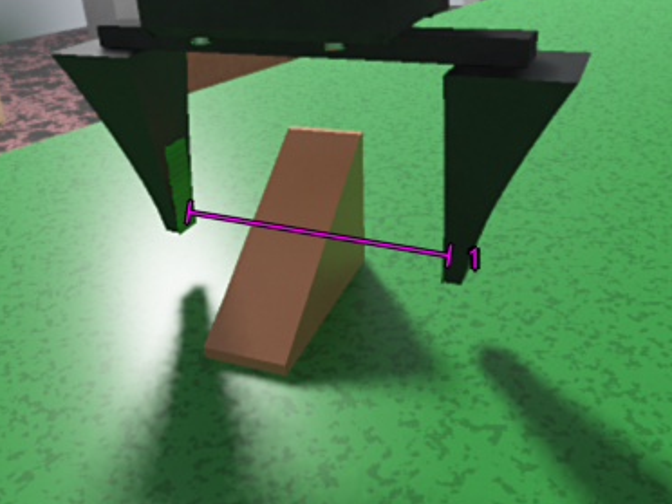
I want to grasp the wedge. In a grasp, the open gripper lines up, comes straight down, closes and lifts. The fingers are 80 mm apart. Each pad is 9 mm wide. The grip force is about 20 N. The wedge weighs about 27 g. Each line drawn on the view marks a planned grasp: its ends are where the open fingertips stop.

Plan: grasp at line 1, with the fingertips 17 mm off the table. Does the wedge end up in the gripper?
Yes
